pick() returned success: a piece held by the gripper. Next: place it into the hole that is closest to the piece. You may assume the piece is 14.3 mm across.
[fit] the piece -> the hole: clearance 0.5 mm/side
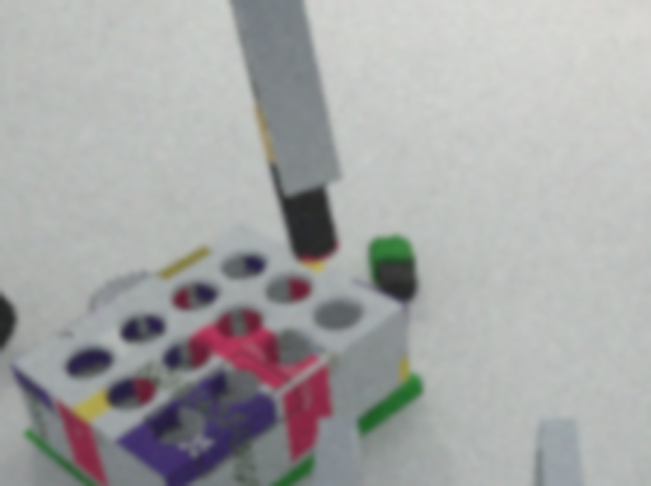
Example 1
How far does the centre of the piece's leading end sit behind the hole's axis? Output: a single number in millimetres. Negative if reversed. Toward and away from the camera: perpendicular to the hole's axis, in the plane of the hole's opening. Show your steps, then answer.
Tip at [316, 250], hole at [336, 312]
Gap along the axis ≈ 24.0 mm
Pushed straight in, it lands at [322, 315]
Its miss has a component of 1.8 px toward the viewer
Scale that way ≈ 1.95 px/mm
Offset = 1.8 / 1.95 = 0.9 mm
Answer: -0.9

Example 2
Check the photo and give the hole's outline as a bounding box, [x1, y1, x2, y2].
[312, 297, 361, 327]

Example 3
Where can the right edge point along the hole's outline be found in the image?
[361, 310]

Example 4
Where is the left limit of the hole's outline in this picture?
[312, 314]

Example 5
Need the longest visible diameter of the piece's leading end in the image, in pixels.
49 px

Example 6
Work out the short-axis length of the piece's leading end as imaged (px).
27 px

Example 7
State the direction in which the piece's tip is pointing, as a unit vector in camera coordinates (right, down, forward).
[0.13, 0.76, 0.64]

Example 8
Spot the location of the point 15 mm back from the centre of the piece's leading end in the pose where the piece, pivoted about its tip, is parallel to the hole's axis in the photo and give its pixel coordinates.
[312, 206]
